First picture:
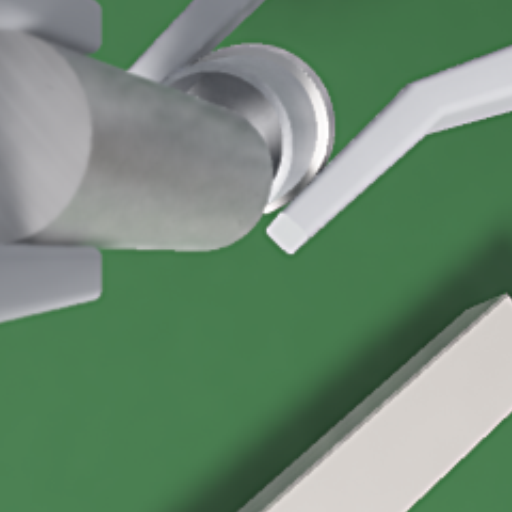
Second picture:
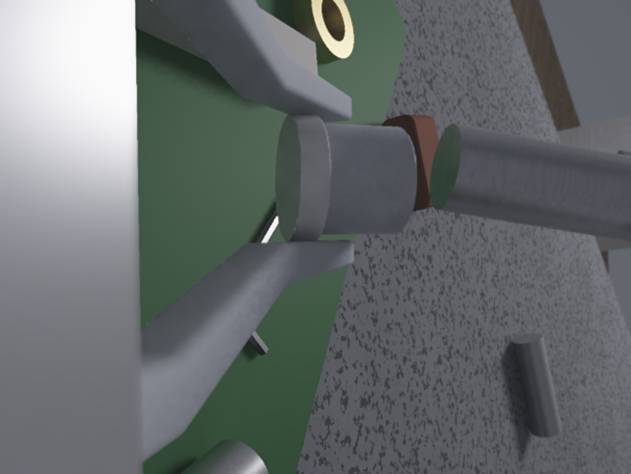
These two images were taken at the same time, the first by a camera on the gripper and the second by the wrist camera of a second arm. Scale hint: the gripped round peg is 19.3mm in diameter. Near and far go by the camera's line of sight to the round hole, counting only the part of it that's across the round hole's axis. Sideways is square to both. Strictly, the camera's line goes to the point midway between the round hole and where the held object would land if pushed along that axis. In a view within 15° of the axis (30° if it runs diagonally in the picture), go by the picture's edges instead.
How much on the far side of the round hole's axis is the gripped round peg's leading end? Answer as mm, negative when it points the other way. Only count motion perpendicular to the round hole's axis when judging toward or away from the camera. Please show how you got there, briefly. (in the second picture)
The second picture: tip at [444, 167], round hole at [396, 181]
The first picture: tip at [201, 177], round hole at [210, 144]
Let g be the gap along the axis, d the offset away from the second picture's camera, and s the offset downward in the second picture
s ≈ -3.3 mm
In the second picture it looks 10.5 mm out along the axis: 0.93 g - 0.37 d = 10.5
In the first picture it looks 2.8 mm out along the axis: 0.29 g + 0.82 d + 0.5 s = 2.8
Solving: g = 11.8 mm, d = 1.3 mm
Final answer: 1.3
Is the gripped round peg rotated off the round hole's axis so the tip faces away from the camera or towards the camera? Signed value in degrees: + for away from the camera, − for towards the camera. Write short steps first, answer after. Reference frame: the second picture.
Tip at [444, 167]
30 mm back along its center line: [569, 188]
If it were straight, that would be at [561, 170]
The difference has a component of 11.1 px towards the camera
At about 2.74 px/mm, that's 11.1 / 2.74 = 4.1 mm
Its back end leans asin(4.1 / 30) = 8° that way, so its tip points away from the camera
Final answer: 8
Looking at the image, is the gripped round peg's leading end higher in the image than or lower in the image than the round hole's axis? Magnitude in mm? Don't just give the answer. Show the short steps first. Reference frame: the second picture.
Tip at [444, 167], round hole at [396, 181]
Gap along the axis ≈ 11.8 mm
Pushed straight in, it lands at [394, 165]
Its miss has a component of 15.6 px up in the image
Scale that way ≈ 4.67 px/mm
Offset = 15.6 / 4.67 = 3.3 mm
Final answer: higher, 3.3 mm
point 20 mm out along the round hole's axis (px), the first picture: [168, 162]
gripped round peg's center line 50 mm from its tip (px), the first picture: [48, 148]
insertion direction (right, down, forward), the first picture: [0.38, -0.20, 0.90]
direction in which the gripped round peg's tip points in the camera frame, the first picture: [0.41, -0.01, 0.91]
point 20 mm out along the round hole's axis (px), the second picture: [479, 183]
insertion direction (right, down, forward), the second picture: [-0.97, 0.00, -0.26]
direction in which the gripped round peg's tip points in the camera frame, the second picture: [-0.98, -0.15, -0.14]
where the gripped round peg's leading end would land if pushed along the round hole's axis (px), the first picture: [224, 166]
